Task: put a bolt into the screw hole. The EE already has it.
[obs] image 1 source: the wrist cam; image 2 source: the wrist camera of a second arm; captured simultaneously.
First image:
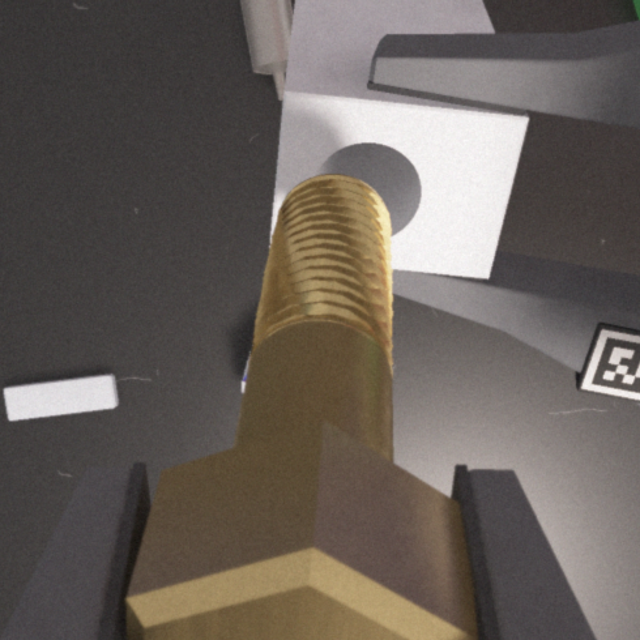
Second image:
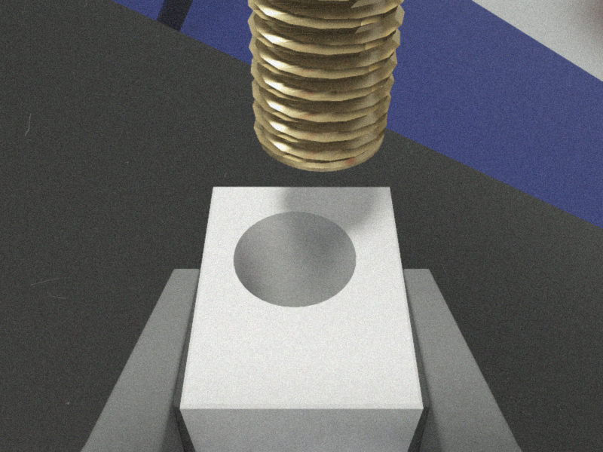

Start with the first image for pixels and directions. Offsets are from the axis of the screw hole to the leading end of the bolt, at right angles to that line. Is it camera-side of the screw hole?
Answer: Yes.
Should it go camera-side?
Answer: No.
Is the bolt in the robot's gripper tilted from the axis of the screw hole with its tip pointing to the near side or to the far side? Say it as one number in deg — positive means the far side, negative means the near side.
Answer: 1.2
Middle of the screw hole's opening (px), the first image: [366, 194]
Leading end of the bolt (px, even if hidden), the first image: [333, 224]
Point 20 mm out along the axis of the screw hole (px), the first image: [369, 245]
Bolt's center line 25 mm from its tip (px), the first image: [326, 300]
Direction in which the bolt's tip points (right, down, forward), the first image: [0.07, -0.59, 0.80]
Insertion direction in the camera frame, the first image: [0.03, -0.61, 0.79]
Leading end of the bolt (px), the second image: [319, 132]
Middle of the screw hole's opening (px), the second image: [294, 256]
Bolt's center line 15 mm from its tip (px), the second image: [324, 40]
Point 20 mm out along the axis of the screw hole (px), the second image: [293, 168]
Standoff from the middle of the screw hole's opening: 21.1 mm
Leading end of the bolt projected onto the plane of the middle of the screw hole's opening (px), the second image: [316, 226]
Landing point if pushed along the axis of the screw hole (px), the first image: [333, 171]
